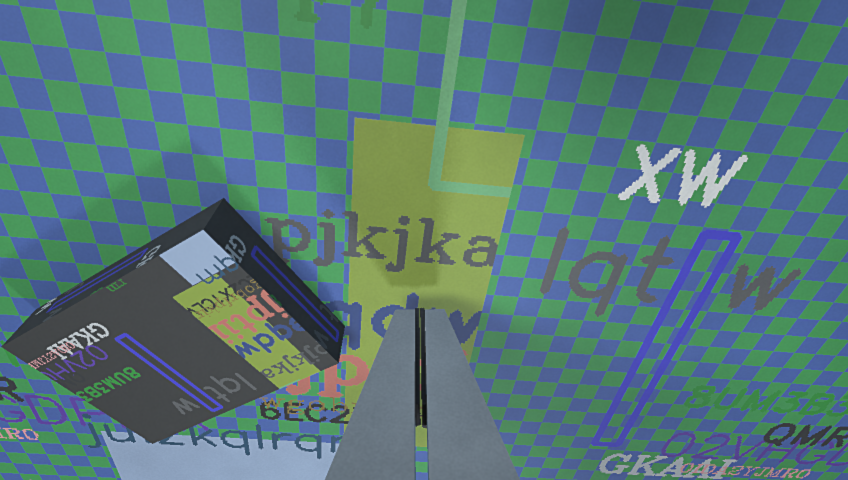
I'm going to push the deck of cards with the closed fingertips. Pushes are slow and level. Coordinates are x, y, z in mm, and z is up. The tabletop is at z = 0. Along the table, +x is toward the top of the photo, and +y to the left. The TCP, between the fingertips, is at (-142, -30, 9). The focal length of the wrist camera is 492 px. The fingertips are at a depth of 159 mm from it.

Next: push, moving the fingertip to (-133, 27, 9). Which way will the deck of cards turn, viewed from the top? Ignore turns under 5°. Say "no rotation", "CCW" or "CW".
CCW

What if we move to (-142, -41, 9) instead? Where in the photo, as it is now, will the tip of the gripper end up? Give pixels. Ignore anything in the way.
(453, 317)

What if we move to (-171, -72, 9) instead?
(537, 377)

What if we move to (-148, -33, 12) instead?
(429, 340)

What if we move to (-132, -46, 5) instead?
(470, 285)

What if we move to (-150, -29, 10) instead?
(416, 339)
